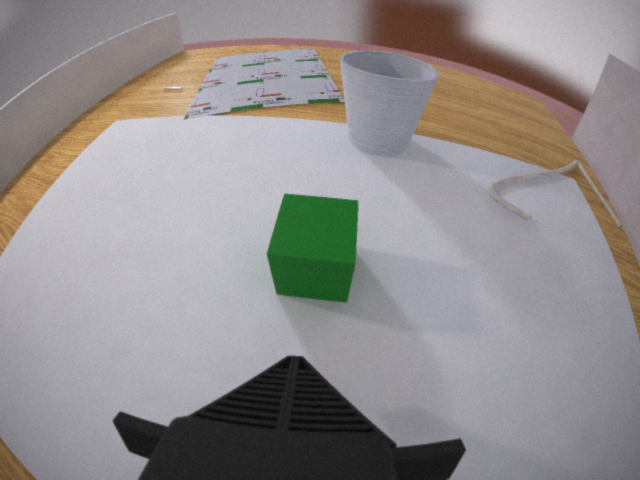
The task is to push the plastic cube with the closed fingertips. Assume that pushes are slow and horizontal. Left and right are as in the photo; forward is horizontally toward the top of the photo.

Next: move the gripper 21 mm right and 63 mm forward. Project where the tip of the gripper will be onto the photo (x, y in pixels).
(337, 249)

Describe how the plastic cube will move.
It slides, and turns counterclockwise by about 25° (seen from above).

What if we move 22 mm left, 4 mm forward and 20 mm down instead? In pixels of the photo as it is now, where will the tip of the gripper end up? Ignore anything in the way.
(255, 363)
